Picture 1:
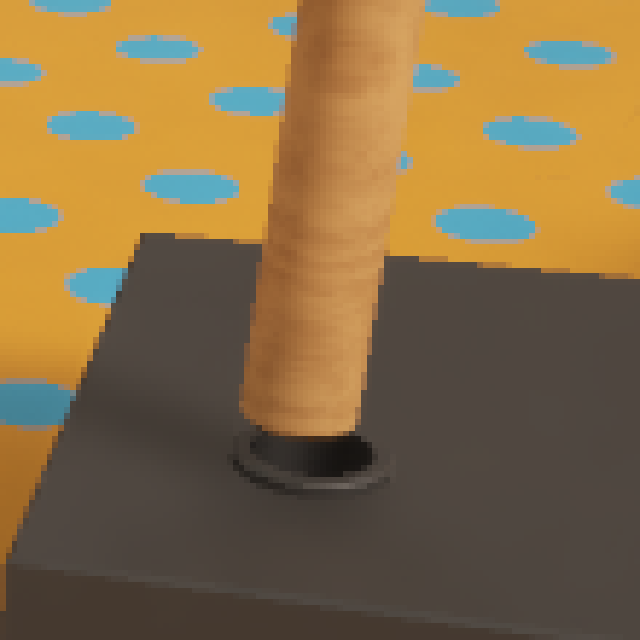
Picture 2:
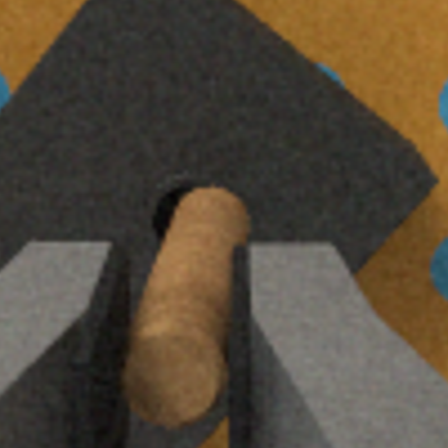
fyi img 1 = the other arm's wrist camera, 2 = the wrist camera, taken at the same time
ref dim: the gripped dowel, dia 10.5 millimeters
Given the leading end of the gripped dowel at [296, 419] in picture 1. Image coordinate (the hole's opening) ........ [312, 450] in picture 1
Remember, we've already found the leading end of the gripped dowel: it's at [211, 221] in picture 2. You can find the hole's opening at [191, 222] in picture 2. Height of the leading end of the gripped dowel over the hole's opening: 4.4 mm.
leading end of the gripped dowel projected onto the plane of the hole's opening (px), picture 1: [292, 461]
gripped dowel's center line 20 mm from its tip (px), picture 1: [327, 219]
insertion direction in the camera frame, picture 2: [0.09, -0.20, 0.98]
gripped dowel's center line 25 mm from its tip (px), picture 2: [198, 273]
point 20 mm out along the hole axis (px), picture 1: [332, 253]
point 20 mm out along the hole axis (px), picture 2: [184, 265]
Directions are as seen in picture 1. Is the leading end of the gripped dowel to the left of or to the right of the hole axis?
left
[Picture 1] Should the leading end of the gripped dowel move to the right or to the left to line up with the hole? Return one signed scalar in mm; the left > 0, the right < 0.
-1.7
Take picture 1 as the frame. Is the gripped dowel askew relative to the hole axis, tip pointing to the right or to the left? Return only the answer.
left
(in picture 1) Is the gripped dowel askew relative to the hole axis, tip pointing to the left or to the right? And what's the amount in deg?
3° left
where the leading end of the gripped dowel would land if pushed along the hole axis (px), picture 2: [212, 213]
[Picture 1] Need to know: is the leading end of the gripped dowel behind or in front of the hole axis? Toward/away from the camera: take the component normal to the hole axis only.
in front
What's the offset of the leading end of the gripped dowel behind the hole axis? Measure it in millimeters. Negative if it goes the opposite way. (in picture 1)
-2.9
